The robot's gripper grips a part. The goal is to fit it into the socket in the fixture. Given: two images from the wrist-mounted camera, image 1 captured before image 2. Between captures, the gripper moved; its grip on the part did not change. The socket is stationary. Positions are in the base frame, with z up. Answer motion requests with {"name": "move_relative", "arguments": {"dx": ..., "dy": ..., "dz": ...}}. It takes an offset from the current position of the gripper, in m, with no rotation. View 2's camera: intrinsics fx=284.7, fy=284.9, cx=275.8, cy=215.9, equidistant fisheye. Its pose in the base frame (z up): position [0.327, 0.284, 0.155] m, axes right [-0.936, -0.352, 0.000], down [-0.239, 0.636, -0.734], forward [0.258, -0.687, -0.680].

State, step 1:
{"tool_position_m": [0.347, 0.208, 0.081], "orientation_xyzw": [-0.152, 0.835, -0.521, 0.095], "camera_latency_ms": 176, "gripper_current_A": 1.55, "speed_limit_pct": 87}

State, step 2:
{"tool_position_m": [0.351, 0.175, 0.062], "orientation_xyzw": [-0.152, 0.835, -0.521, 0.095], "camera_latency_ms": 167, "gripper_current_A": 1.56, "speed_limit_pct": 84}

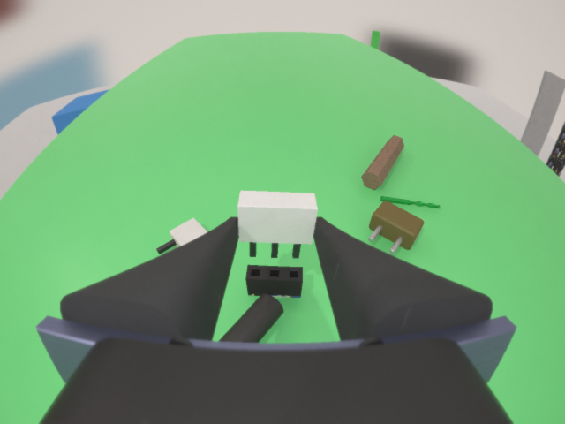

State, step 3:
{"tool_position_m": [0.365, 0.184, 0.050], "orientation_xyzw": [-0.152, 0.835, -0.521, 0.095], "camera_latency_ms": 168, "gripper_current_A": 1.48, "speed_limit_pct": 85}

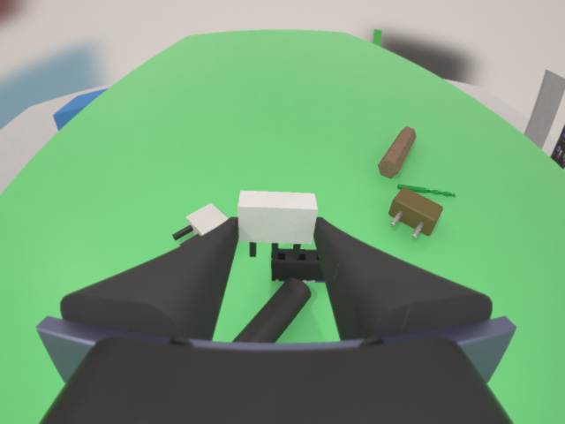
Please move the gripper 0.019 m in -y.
{"name": "move_relative", "arguments": {"dx": 0.000, "dy": -0.019, "dz": 0.000}}
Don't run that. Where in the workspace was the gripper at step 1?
[0.347, 0.208, 0.081]
